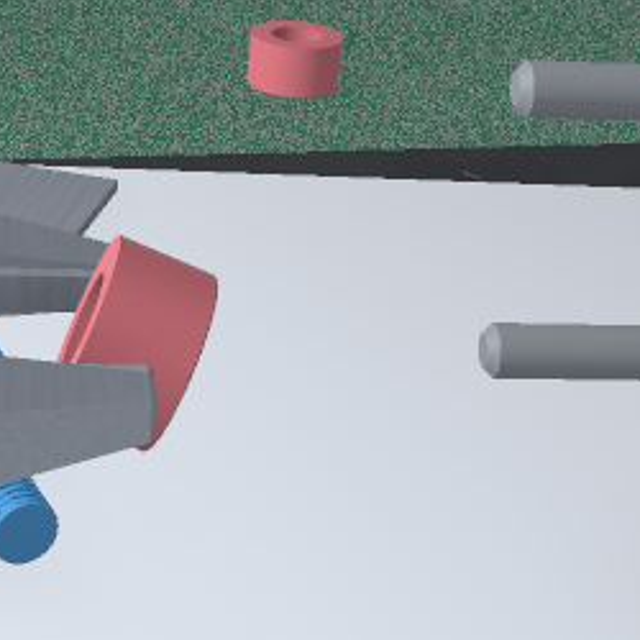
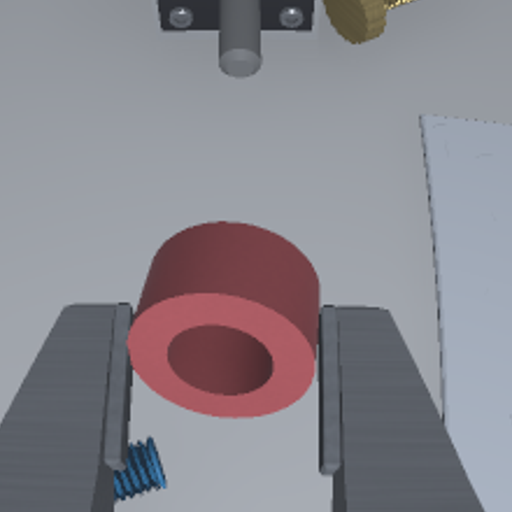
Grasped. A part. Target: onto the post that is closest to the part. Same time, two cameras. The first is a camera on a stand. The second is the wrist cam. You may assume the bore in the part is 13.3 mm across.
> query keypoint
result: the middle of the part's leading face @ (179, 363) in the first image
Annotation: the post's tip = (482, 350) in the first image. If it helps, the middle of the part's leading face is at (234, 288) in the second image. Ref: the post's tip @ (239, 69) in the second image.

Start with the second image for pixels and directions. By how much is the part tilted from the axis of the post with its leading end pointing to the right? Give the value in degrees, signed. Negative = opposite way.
7
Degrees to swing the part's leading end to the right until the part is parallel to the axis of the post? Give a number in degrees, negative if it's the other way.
-7
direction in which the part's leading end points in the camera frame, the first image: [0.91, 0.40, 0.07]
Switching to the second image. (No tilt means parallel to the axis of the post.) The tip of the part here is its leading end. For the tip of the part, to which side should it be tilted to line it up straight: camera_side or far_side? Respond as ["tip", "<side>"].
["tip", "camera_side"]
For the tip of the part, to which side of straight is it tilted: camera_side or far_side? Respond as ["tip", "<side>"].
["tip", "far_side"]
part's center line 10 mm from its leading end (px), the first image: (106, 332)
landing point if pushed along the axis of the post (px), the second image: (236, 80)
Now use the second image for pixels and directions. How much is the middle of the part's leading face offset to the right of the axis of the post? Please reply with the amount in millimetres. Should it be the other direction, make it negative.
-0.5
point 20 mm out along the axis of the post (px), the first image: (323, 347)
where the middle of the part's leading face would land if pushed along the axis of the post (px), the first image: (479, 368)
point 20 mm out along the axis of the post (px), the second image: (239, 169)
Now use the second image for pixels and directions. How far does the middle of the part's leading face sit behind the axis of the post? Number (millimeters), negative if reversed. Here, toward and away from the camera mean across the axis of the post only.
2.8
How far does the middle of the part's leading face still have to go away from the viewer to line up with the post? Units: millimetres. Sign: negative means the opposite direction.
-2.8
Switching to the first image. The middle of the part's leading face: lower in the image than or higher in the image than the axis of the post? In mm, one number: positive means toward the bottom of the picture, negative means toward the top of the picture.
2.3
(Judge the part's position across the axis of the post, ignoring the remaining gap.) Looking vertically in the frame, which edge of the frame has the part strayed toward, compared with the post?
The bottom edge
